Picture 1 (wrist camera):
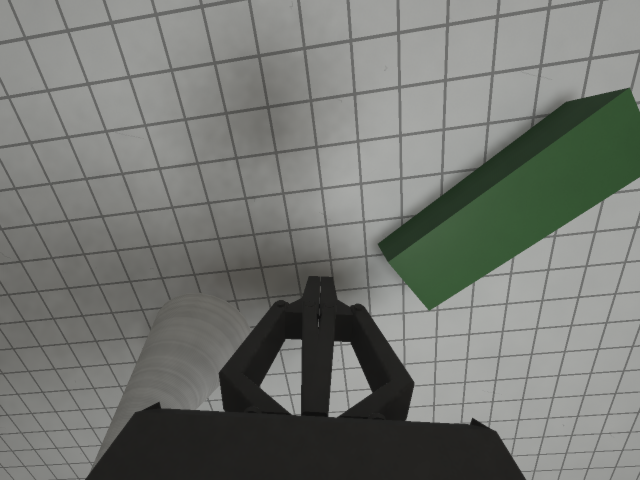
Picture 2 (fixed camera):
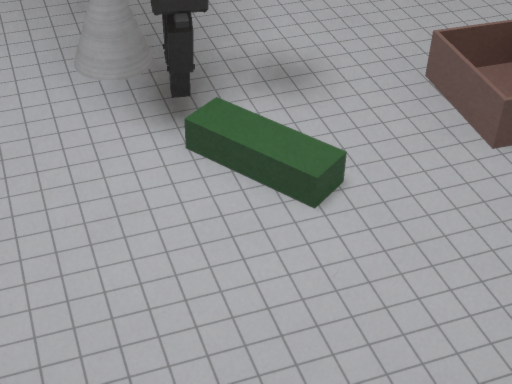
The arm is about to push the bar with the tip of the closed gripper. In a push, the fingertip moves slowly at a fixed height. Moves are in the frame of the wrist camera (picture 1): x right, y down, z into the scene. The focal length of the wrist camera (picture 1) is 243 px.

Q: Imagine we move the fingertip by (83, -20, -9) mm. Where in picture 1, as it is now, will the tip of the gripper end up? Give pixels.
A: (450, 258)

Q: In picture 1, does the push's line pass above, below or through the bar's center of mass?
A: Below it

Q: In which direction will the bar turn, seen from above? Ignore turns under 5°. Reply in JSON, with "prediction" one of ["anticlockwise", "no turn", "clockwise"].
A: {"prediction": "anticlockwise"}

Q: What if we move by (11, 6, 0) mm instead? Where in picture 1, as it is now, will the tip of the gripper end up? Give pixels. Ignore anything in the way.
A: (336, 296)

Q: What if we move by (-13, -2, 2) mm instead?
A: (301, 284)

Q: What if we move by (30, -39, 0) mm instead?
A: (365, 230)

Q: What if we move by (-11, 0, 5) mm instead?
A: (303, 286)

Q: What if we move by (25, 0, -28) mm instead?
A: (365, 297)

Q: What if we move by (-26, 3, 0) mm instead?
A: (281, 292)
